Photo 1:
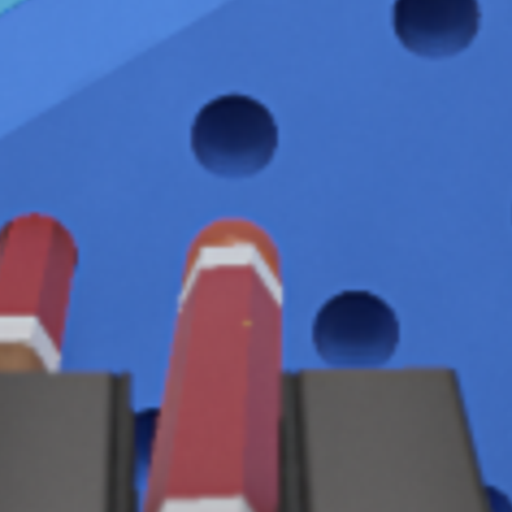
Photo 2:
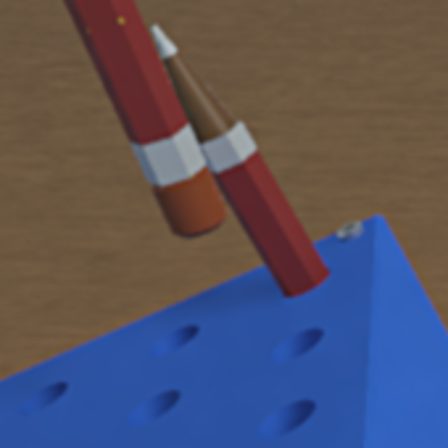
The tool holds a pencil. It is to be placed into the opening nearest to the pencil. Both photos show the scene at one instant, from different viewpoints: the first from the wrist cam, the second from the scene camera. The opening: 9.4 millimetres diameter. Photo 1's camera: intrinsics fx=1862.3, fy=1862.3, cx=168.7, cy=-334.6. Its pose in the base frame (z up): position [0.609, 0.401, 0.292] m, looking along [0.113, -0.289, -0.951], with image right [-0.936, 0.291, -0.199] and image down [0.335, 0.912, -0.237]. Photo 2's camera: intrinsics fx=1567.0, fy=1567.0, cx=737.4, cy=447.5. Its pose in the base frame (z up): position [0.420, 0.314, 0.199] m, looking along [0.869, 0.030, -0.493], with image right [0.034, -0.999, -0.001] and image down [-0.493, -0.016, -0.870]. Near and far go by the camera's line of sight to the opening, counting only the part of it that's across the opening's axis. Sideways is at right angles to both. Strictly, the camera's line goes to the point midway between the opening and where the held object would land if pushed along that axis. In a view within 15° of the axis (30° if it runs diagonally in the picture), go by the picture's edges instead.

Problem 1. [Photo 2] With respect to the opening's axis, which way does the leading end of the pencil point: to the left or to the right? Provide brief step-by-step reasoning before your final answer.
Leading end at (202,227)
30 mm back along its center line: (117,40)
If it were straight, that would be at (91,48)
The difference has a component of 26.5 px to the right
At about 7.17 px/mm, that's 26.5 / 7.17 = 3.7 mm
Its rear end leans asin(3.7 / 30) = 7° that way, so its leading end points to the left
Final answer: Left

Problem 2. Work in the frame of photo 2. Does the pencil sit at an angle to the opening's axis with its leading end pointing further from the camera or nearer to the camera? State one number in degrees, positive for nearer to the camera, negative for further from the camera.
-4

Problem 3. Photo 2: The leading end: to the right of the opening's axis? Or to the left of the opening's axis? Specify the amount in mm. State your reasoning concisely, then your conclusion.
Leading end at (202,227), opening at (297,345)
Gap along the axis ≈ 22.5 mm
Pushed straight in, it lands at (276,346)
Its miss has a component of 18.1 px to the left
Scale that way ≈ 6.4 px/mm
Offset = 18.1 / 6.4 = 2.8 mm
Final answer: 2.8 mm left

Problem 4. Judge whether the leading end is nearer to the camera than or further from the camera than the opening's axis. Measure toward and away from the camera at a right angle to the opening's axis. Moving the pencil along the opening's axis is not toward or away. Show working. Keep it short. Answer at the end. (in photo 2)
Photo 2: leading end at (202,227), opening at (297,345)
Photo 1: leading end at (233,264), opening at (234,137)
Let g be the gap along the axis, d the offset away from photo 2's camera, and s the offset to the right in photo 2
s ≈ -2.8 mm
In photo 2 it looks 22.4 mm out along the axis: 0.94 g + 0.35 d = 22.4
In photo 1 it looks -0.9 mm across the axis (right is positive): -0.72 d - 0.69 s = -0.9
Solving: g = 22.4 mm, d = 3.9 mm
Final answer: Further
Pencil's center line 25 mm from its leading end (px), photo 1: (226,343)
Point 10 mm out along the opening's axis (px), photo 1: (236,169)
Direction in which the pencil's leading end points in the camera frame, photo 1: [0.06, 0.06, 1.00]
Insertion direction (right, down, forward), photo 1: [0.01, -0.07, 1.00]
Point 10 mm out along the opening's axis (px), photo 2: (264,292)
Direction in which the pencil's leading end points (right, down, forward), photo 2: [0.22, 0.81, 0.54]
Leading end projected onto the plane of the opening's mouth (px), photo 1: (228,181)

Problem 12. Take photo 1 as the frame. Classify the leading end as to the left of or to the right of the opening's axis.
Left
